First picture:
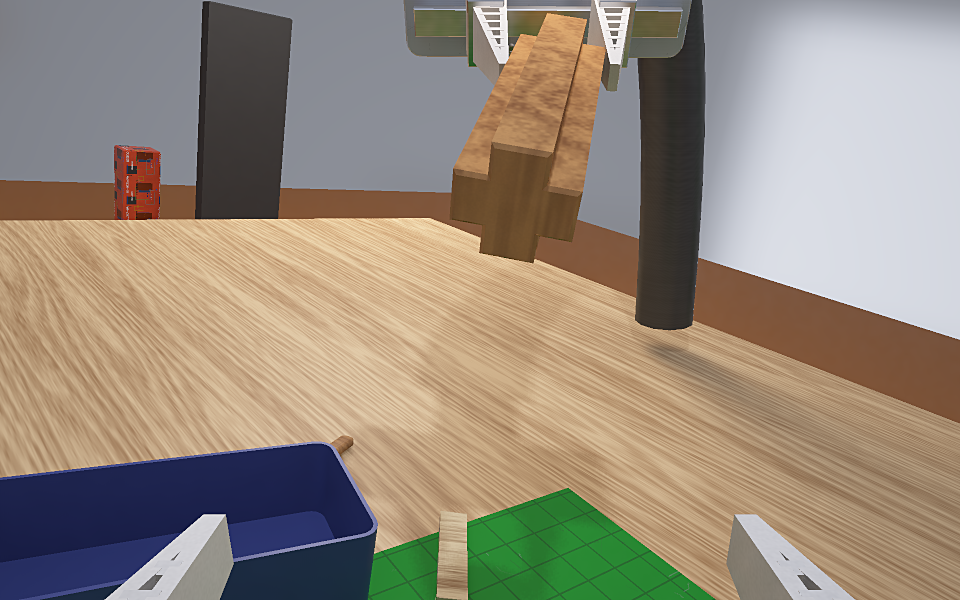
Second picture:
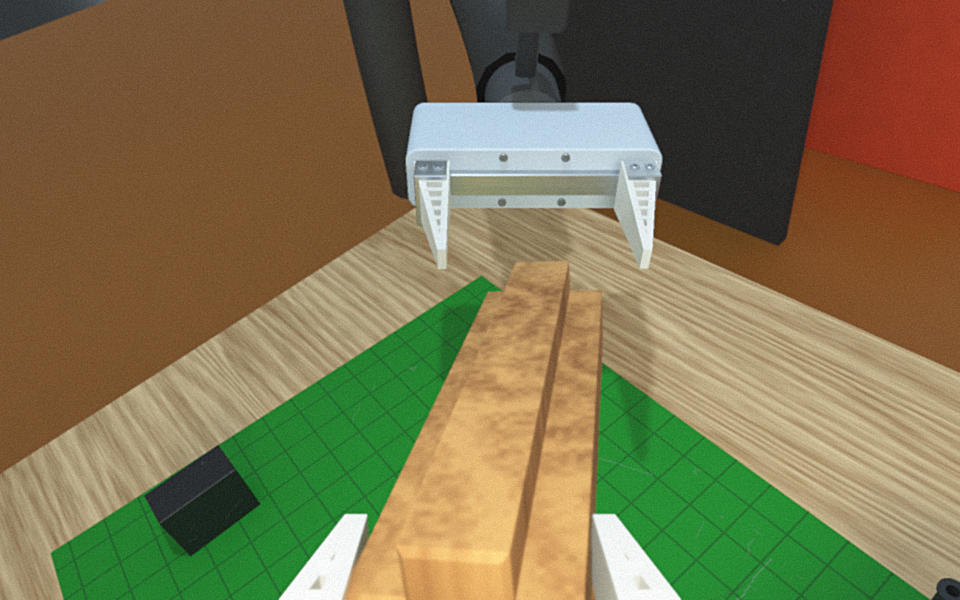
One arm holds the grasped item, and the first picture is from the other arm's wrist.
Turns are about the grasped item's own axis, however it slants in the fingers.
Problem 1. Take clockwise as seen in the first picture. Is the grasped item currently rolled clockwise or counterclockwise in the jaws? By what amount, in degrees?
clockwise, 5°
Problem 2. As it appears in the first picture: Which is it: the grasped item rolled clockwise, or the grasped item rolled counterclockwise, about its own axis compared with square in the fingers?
clockwise
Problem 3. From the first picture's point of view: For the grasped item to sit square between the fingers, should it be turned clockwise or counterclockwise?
counterclockwise
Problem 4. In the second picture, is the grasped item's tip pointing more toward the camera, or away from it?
away
